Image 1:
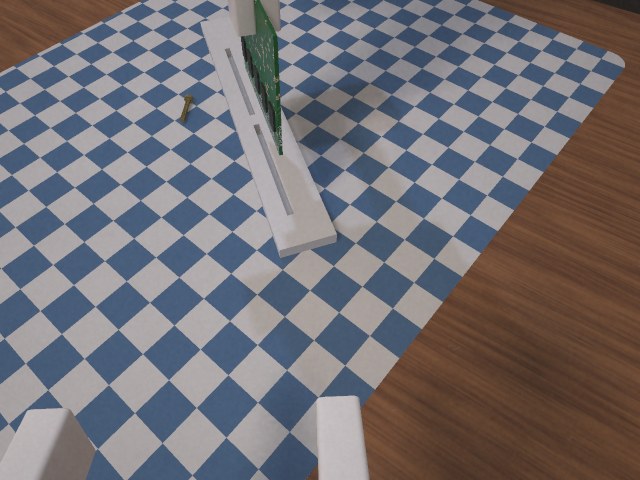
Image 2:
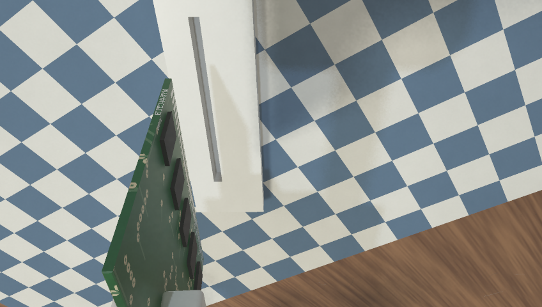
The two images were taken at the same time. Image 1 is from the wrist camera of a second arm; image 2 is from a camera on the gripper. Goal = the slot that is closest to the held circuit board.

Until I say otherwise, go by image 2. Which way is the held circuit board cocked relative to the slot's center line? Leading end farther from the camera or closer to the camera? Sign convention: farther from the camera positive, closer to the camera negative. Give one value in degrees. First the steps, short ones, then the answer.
Leading end at (187, 184)
30 mm back along its center line: (173, 269)
If it were straight, that would be at (167, 271)
The difference has a component of 3.2 px closer to the camera
At about 2.34 px/mm, that's 3.2 / 2.34 = 1.4 mm
Its back end leans asin(1.4 / 30) = 3° that way, so its leading end points farther from the camera
=> 3

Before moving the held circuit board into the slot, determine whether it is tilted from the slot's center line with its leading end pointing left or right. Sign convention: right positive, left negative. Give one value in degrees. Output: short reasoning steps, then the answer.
Leading end at (187, 184)
30 mm back along its center line: (173, 269)
If it were straight, that would be at (167, 271)
The difference has a component of 4.9 px right
At about 4.2 px/mm, that's 4.9 / 4.2 = 1.2 mm
Its back end leans asin(1.2 / 30) = 2° that way, so its leading end points left
=> -2
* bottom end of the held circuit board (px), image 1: (262, 107)
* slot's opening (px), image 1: (272, 166)
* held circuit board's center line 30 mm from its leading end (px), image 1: (257, 50)
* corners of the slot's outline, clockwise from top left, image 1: (253, 125), (258, 123), (293, 213), (287, 215)
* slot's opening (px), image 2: (207, 111)
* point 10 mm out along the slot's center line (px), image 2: (204, 127)
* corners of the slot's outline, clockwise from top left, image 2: (187, 17), (199, 16), (222, 181), (213, 181)
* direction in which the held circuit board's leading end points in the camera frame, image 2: [-0.05, -0.62, 0.78]
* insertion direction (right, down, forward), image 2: [0.00, -0.65, 0.76]
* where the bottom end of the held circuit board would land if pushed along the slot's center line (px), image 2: (205, 107)
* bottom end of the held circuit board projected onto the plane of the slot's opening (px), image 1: (270, 164)

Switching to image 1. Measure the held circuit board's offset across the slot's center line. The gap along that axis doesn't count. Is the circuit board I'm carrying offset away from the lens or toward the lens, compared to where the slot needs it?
It's offset away from the lens.

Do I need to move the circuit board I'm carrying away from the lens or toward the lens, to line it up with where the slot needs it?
I need to move it toward the lens.
